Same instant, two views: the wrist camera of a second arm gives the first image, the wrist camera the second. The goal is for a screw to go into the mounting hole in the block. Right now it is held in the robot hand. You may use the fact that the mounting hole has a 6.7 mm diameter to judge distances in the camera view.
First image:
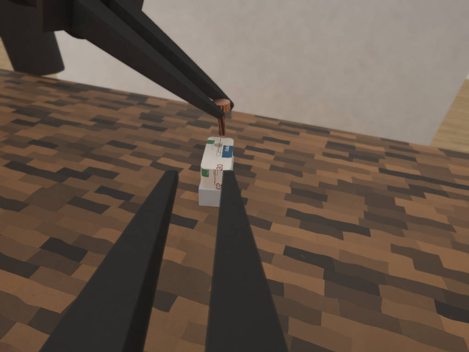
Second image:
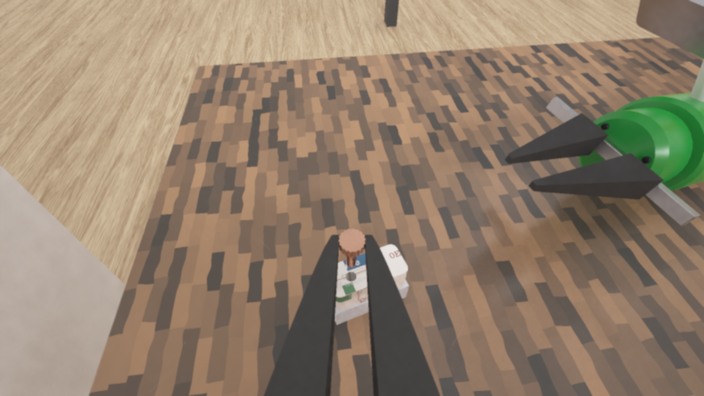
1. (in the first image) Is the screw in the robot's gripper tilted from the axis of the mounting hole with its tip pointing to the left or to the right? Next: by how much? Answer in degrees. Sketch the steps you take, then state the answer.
Tip at x=222, y=134
20 mm back along its center line: x=221, y=111
If it were straight, that would be at x=223, y=111
The difference has a component of 2.2 px to the left
At about 1.32 px/mm, that's 2.2 / 1.32 = 1.7 mm
Its top leans asin(1.7 / 20) = 5° that way, so its tip points to the right
Answer: right, 5 deg
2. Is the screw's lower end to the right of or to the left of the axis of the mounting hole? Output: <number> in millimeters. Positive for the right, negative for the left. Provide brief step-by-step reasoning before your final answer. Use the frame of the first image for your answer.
Tip at x=222, y=134, mounting hole at x=218, y=145
Gap along the axis ≈ 10.3 mm
Pushed straight in, it lands at x=221, y=146
Its miss has a component of 3.4 px to the right
Scale that way ≈ 1.22 px/mm
Offset = 3.4 / 1.22 = 2.8 mm
Answer: 2.8
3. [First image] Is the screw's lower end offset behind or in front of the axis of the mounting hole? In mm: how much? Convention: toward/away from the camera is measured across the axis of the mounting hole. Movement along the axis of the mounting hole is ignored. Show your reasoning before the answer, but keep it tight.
The first image: tip at x=222, y=134, mounting hole at x=218, y=145
The second image: tip at x=351, y=263, mounting hole at x=351, y=276
Let g be the gap along the axis, d the offset away from the first image's camera, and s the offset to the right in the first image
s ≈ 2.8 mm
In the first image it looks 8.2 mm out along the axis: 0.87 g + 0.49 d = 8.2
In the second image it looks 0.1 mm across the axis (right is positive): -0.9 d - 0.44 s = 0.1
Solving: g = 10.3 mm, d = -1.5 mm
Answer: in front, 1.5 mm
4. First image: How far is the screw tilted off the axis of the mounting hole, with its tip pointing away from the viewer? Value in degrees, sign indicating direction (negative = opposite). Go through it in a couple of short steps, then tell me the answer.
Tip at x=222, y=134
20 mm back along its center line: x=221, y=111
If it were straight, that would be at x=223, y=111
The difference has a component of 0.2 px away from the viewer
At about 0.52 px/mm, that's 0.2 / 0.52 = 0.4 mm
Its top leans asin(0.4 / 20) = 1° that way, so its tip points toward the viewer
Answer: -1
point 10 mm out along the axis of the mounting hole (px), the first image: x=218, y=134
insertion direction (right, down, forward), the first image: [-0.06, 0.81, 0.58]
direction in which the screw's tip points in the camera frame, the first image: [0.02, 0.82, 0.57]
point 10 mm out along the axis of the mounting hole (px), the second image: x=350, y=268
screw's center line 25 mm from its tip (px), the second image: x=352, y=242
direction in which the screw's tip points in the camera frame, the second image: [-0.02, 0.60, 0.80]
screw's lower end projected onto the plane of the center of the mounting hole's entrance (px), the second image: x=351, y=271
